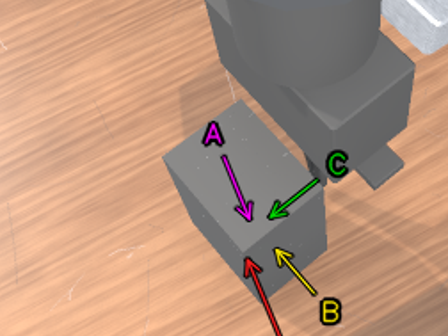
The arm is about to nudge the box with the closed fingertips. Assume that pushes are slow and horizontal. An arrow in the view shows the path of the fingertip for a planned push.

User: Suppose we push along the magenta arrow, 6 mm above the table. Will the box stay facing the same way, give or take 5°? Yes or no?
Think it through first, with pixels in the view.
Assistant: The push goes from (223, 156) to (249, 218).
In the view, it goes mostly down.
The center of mass is at (251, 207). Projected to the push's height, it's at (258, 232).
The push's line passes through the center of mass.
Pushing down, through the center of mass, slides it with almost no turn.
Answer: Yes
